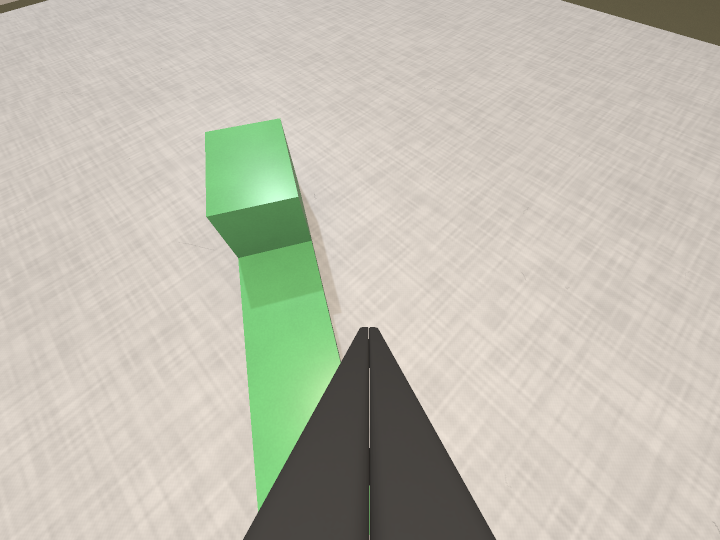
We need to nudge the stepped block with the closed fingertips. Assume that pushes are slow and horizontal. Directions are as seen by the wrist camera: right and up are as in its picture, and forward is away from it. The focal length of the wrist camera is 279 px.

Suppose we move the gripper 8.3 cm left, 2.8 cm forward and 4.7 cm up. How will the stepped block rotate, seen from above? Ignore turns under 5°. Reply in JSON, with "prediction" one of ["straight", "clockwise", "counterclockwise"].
{"prediction": "clockwise"}
